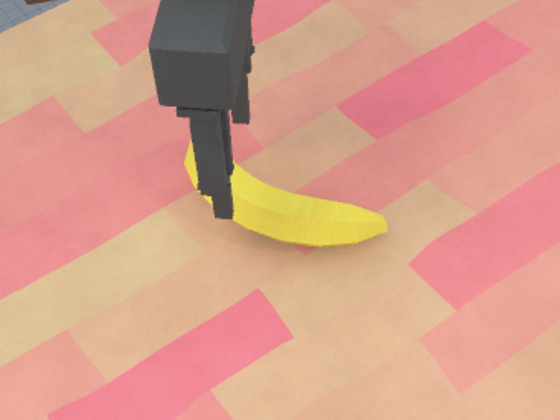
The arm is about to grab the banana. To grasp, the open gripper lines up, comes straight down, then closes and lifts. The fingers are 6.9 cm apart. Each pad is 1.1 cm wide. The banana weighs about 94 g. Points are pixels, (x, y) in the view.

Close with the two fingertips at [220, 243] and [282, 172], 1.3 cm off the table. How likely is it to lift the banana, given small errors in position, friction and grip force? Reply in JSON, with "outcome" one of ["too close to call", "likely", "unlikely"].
{"outcome": "likely"}
